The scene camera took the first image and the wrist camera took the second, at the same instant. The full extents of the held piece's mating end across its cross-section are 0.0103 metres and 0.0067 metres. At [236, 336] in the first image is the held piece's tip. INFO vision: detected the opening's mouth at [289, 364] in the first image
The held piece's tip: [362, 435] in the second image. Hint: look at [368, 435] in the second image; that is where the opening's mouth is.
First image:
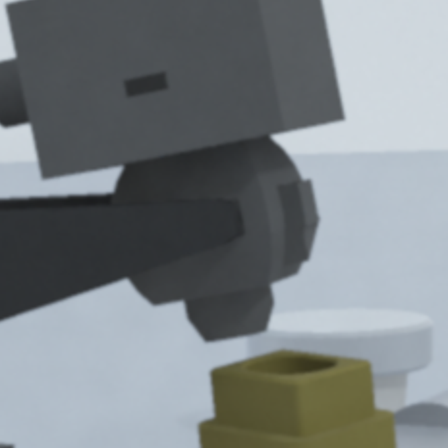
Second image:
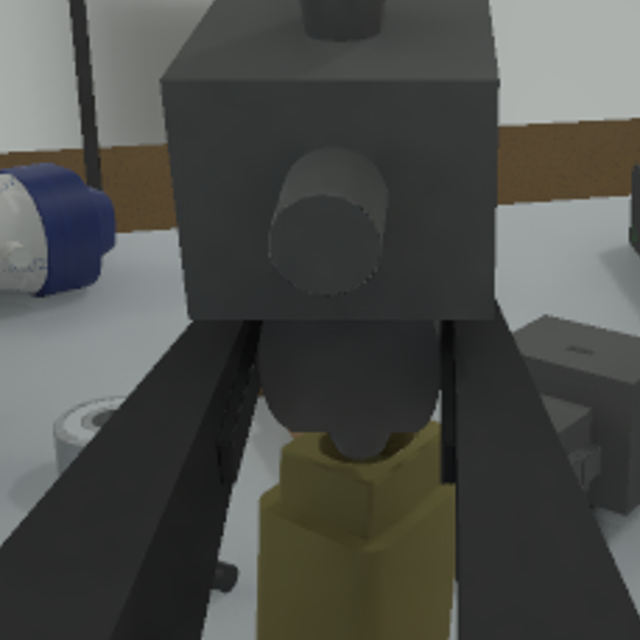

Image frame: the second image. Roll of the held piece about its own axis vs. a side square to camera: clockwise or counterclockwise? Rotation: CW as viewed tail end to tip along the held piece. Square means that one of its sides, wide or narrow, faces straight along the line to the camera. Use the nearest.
clockwise
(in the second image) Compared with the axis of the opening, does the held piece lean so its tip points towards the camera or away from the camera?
away
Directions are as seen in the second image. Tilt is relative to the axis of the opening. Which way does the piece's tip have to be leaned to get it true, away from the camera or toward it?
Toward
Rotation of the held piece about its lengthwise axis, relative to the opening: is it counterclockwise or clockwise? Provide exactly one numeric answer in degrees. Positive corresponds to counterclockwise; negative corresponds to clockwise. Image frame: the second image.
31
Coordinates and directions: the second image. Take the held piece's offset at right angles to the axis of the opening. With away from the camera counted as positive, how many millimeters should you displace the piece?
6.1 mm
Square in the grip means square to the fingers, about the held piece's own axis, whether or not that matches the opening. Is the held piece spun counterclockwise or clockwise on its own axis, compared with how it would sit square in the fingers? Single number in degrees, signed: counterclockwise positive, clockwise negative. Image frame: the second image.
0
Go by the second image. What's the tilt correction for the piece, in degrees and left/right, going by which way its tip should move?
5° left
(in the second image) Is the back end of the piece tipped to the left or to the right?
left
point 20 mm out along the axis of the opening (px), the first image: [272, 189]
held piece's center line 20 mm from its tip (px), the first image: [200, 163]
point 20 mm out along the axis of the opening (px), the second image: [379, 256]
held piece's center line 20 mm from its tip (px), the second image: [354, 255]
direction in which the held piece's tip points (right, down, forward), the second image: [0.00, 0.89, 0.46]
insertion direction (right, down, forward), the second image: [-0.08, 0.94, 0.34]
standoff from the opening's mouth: 3.4 mm
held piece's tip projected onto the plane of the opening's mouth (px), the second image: [360, 465]
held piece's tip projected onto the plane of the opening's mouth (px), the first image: [239, 365]
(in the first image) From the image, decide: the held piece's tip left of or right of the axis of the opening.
left
